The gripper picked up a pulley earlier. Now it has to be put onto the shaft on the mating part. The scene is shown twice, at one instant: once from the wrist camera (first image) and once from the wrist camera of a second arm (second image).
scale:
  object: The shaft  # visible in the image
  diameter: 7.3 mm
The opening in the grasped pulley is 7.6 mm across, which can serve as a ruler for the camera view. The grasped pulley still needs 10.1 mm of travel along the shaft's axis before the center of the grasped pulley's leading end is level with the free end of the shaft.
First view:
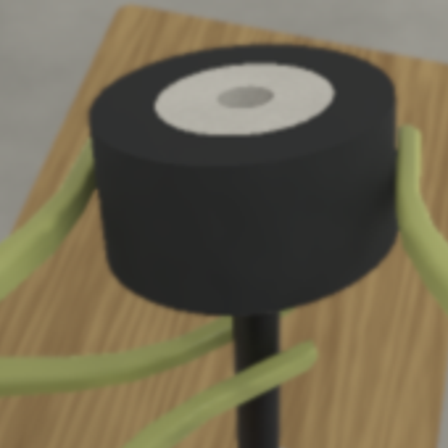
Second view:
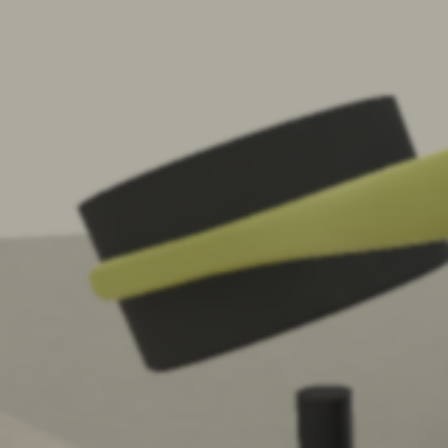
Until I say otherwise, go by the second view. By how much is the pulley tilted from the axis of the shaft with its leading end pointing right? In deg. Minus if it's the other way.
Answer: 19
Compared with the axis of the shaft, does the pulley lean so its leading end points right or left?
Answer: right
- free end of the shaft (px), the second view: (324, 391)
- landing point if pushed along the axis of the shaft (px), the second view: (309, 390)
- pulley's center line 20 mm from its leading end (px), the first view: (246, 107)
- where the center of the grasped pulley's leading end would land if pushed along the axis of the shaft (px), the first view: (256, 279)
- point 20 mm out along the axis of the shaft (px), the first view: (254, 201)
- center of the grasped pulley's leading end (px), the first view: (255, 235)
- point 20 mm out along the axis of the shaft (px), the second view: (317, 237)
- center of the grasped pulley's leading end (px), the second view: (306, 313)
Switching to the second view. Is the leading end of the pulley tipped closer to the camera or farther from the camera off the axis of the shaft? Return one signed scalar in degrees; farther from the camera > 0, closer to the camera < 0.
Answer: -8
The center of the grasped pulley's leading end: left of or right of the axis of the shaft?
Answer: left
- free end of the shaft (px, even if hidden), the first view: (256, 291)
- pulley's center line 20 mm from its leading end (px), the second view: (245, 164)
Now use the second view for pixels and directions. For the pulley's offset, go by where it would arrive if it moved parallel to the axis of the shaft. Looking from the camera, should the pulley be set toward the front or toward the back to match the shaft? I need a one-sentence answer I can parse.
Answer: It should be set toward the front.
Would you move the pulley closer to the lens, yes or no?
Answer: Yes
